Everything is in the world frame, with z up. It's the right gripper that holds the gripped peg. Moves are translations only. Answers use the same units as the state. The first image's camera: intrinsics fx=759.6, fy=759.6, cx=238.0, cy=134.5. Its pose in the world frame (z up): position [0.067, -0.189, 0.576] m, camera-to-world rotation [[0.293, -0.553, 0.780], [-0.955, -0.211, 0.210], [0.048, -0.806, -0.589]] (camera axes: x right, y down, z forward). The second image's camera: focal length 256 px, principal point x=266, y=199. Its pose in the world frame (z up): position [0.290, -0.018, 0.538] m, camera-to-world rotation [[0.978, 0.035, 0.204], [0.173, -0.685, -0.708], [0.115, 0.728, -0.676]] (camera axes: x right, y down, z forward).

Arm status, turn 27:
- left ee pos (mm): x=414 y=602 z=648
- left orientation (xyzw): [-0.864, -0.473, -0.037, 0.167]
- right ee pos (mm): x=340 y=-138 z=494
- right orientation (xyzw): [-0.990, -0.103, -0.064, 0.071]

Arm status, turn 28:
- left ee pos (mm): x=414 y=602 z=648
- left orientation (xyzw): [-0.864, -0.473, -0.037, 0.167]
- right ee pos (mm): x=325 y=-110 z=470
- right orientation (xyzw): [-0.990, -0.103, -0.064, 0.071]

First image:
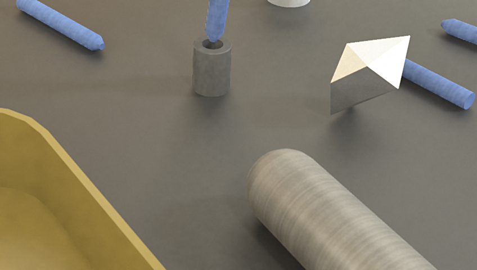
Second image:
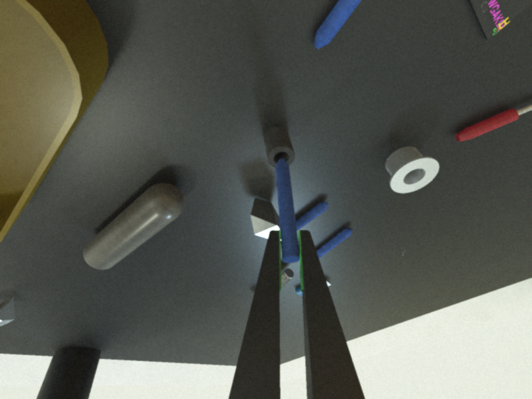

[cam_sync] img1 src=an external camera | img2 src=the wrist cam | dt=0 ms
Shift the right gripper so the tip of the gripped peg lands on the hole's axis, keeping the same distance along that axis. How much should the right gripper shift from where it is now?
x=0 y=0 z=0

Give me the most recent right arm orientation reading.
[-0.990, -0.103, -0.064, 0.071]

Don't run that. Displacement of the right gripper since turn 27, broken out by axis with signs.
x=-15 y=28 z=-24
